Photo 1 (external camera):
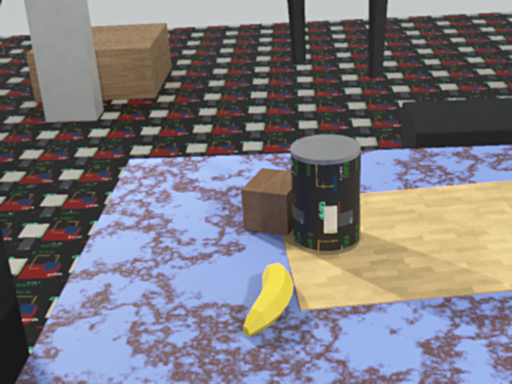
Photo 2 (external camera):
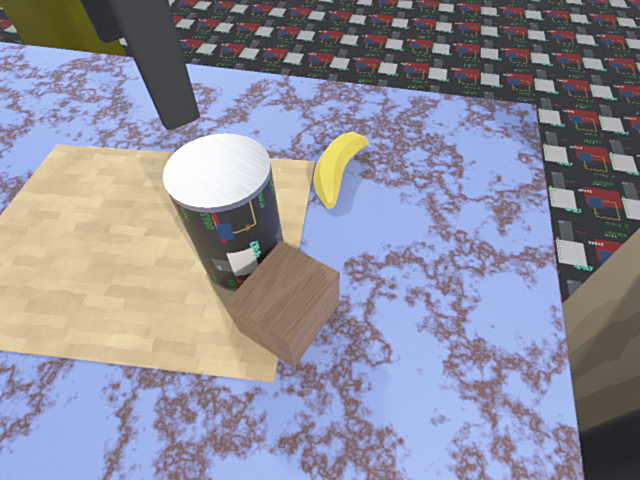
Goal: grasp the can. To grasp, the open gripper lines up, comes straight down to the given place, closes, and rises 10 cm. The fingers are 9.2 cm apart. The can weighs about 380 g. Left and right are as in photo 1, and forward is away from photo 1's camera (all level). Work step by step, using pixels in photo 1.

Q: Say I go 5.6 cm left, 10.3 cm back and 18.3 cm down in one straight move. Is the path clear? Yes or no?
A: Path of the gripper's tip: (335, 69) to (292, 276)
Height above the table: 18.8 cm to 0.5 cm
After 19.0 cm, the body of the gripper hits the can at (355, 153).
Answer: No
